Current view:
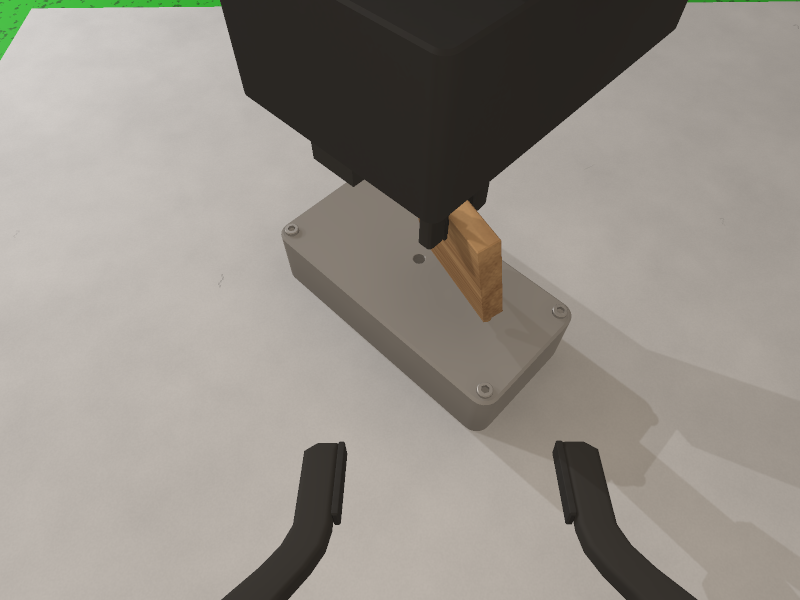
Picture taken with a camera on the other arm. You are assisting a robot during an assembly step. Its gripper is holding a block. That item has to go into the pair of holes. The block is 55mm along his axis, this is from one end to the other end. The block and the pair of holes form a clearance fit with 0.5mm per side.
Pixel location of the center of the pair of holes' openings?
(449, 281)

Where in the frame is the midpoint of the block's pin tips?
(462, 285)

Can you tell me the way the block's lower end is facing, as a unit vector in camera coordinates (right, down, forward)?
[0.16, 0.48, 0.86]

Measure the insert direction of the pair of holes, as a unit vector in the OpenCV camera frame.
[-0.01, 0.54, 0.84]

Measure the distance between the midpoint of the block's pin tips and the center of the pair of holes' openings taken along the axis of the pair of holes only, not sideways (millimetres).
4

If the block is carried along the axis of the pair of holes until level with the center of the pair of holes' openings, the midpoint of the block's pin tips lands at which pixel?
(461, 291)

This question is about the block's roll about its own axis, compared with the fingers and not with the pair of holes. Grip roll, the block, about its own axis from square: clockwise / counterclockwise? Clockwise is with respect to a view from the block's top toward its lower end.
clockwise

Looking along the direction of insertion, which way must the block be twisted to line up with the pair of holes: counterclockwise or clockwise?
counterclockwise

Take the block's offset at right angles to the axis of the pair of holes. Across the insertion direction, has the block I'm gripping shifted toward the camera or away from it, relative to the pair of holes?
It has shifted toward the camera.

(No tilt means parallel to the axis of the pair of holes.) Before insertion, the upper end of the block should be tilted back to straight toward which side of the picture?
Right

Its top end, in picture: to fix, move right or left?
right

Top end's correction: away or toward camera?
away
